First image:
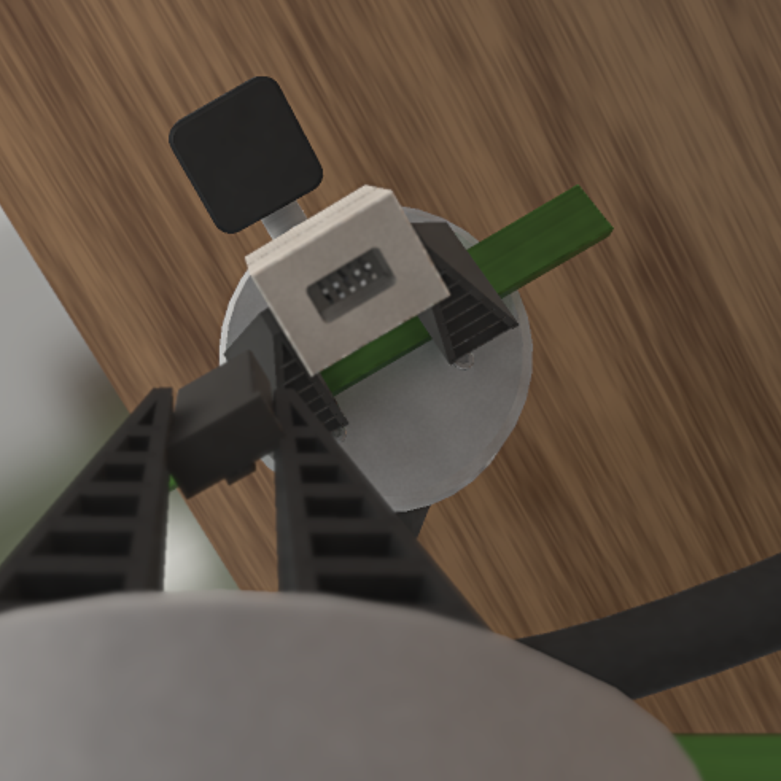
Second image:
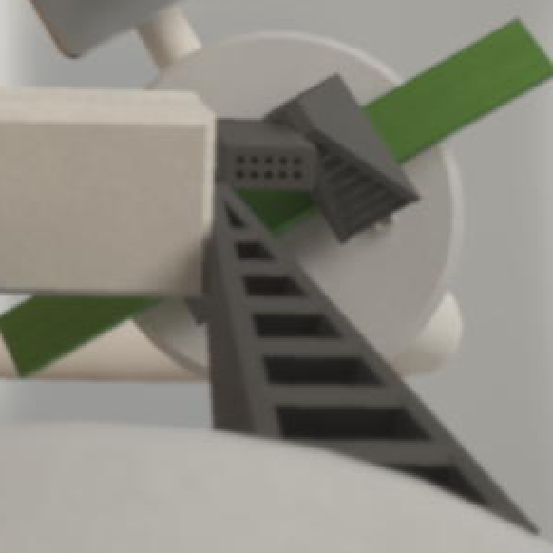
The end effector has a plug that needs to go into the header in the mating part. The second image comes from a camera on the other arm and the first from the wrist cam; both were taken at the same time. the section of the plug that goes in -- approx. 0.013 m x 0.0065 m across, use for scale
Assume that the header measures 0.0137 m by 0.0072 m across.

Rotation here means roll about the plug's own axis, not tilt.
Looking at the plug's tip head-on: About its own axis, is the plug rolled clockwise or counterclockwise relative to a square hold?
clockwise

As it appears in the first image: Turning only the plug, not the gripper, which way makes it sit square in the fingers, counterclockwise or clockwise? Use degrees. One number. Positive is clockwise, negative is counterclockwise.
31

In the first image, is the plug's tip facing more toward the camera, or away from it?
away

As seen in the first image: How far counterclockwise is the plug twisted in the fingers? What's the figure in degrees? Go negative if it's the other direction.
31
